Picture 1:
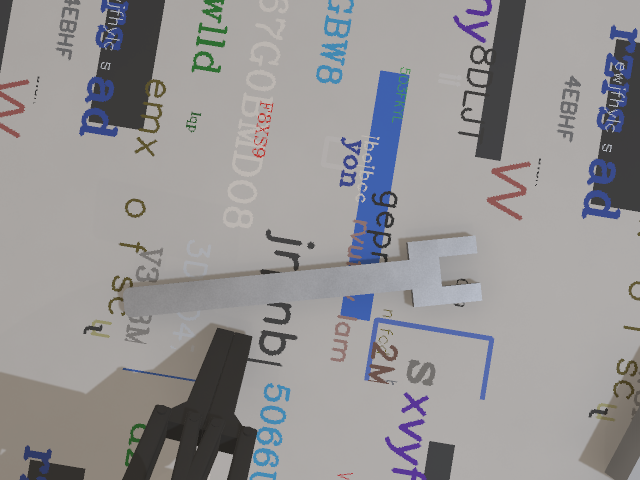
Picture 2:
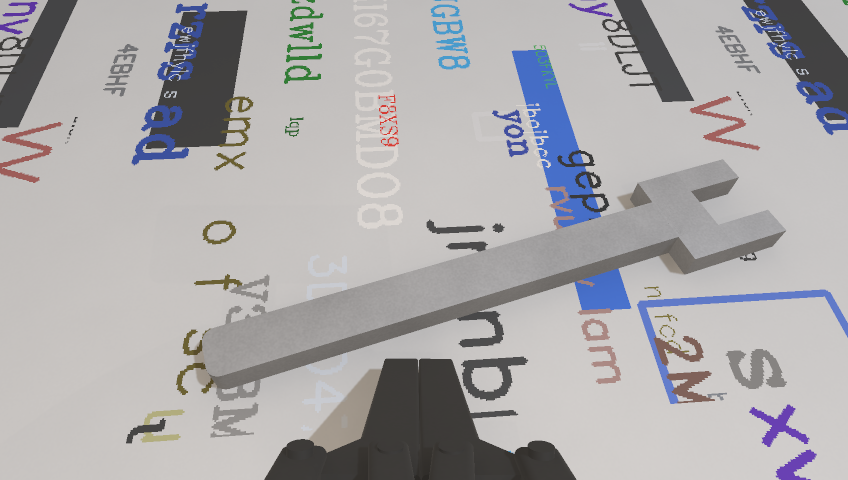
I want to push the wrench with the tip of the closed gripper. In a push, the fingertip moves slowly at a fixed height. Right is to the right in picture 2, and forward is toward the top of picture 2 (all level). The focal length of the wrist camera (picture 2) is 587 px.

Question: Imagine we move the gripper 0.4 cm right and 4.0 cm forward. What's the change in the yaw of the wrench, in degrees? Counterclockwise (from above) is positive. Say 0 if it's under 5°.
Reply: -16

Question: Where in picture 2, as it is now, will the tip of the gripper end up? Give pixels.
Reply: (432, 260)

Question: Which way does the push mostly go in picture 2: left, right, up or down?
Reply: up

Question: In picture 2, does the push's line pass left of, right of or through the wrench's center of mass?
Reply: Left of it
